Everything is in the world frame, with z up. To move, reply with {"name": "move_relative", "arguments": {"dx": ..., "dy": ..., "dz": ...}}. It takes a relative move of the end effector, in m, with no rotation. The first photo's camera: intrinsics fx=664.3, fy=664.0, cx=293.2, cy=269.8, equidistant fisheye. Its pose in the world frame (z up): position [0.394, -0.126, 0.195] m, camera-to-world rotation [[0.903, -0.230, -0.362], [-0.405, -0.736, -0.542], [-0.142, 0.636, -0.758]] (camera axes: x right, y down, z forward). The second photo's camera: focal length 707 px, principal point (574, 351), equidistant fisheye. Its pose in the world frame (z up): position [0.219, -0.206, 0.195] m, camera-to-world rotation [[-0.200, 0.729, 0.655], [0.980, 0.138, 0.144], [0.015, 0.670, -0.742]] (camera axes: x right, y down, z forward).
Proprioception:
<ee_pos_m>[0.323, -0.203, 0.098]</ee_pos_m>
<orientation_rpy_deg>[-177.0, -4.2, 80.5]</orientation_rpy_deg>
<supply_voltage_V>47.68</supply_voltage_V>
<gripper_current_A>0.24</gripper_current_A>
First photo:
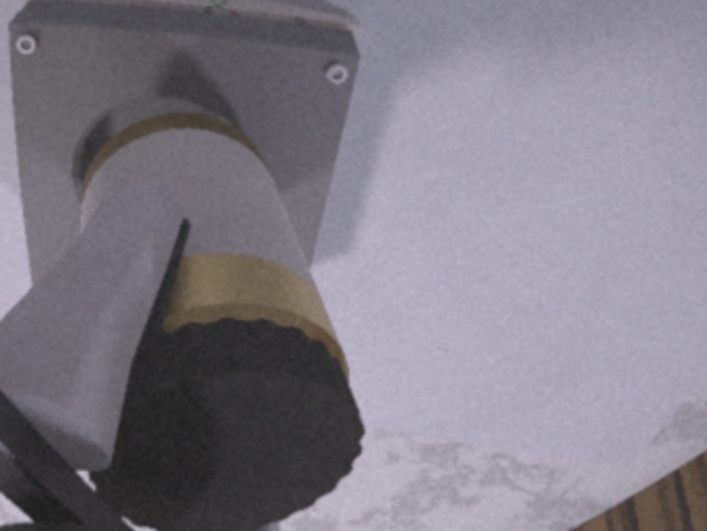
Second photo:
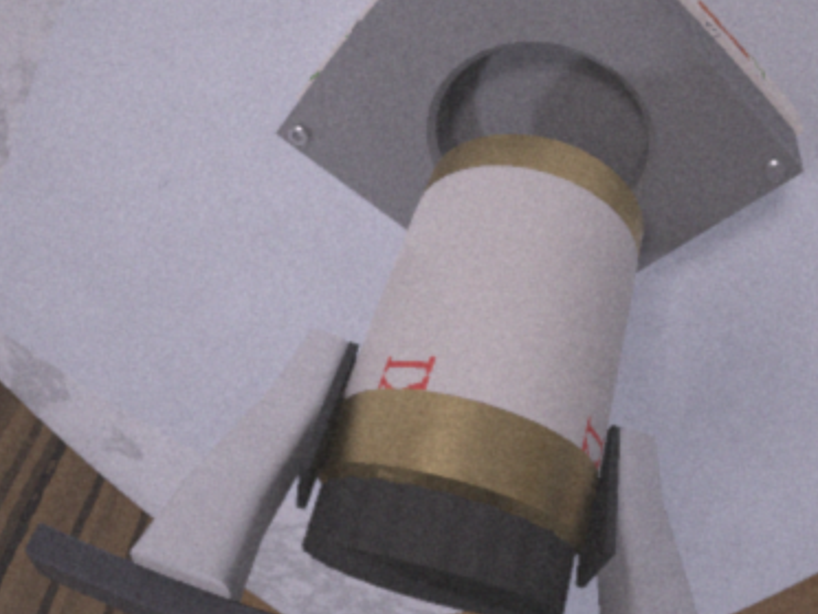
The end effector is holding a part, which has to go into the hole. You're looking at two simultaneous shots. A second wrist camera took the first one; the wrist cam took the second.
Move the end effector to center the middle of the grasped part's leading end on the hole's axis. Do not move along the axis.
{"name": "move_relative", "arguments": {"dx": -0.007, "dy": -0.003, "dz": 0.001}}
